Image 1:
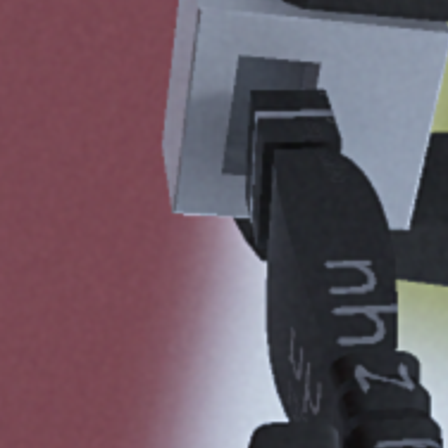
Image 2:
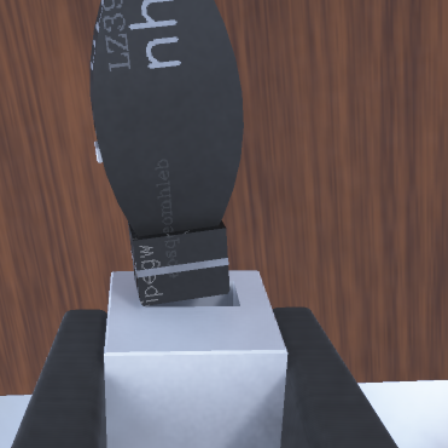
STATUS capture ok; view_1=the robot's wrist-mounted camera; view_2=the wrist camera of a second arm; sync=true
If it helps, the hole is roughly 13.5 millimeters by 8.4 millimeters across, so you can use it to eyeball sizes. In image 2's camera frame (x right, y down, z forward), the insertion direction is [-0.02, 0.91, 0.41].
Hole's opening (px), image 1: (270, 119)
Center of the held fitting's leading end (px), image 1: (283, 140)
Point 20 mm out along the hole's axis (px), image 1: (297, 216)
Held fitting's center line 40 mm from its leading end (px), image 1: (354, 401)
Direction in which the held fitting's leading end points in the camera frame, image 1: [-0.19, -0.66, 0.73]
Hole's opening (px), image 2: (191, 293)
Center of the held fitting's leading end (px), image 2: (181, 288)
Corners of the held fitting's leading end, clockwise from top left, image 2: (137, 283), (217, 272), (227, 293), (143, 306)
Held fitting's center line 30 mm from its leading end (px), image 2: (162, 77)
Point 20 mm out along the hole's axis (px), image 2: (194, 160)
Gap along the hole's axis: 1.5 mm
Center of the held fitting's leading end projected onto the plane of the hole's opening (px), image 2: (181, 298)
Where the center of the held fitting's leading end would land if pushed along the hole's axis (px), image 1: (281, 133)
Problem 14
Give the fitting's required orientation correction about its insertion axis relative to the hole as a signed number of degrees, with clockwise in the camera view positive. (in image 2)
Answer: 6°
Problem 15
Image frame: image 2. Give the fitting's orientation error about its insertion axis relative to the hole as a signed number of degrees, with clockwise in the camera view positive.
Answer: -6°
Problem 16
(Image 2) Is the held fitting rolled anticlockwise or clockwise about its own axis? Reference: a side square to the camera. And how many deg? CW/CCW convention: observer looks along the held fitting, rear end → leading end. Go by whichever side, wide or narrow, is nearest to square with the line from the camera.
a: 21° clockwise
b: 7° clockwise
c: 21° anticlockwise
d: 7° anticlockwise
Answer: d
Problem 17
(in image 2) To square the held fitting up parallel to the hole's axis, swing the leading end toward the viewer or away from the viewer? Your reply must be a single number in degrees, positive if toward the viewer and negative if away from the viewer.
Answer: 2
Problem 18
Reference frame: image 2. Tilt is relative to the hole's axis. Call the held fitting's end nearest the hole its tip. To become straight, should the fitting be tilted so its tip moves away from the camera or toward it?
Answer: It should be tilted so its tip moves toward the camera.
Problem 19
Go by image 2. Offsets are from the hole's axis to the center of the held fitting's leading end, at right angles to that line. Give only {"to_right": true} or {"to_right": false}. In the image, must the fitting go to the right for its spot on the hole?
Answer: {"to_right": true}
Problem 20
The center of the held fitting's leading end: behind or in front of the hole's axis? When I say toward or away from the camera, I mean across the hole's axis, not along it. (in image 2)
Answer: In front
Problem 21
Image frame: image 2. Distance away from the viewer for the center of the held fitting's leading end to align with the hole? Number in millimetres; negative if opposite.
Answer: 1.5
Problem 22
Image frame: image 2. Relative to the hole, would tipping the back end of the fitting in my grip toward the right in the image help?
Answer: Yes
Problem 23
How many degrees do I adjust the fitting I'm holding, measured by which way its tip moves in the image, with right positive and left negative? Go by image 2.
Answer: -5°
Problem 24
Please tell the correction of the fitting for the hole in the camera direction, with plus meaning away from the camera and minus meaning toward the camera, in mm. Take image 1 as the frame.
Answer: -2.0 mm
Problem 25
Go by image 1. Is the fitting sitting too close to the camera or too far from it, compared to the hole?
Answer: Too far
